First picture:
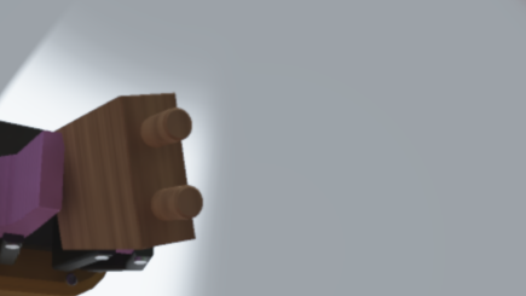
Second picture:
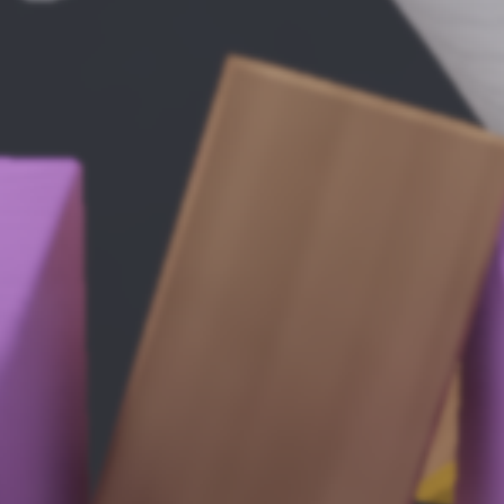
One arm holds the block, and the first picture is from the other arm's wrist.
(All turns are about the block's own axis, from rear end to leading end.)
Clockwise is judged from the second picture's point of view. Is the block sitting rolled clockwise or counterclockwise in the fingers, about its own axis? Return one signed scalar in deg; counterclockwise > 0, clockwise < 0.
-16
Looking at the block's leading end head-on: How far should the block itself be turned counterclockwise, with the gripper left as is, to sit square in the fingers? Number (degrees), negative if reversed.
-16
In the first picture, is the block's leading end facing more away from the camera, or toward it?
toward
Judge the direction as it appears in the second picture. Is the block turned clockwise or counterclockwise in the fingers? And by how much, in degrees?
clockwise, 16°
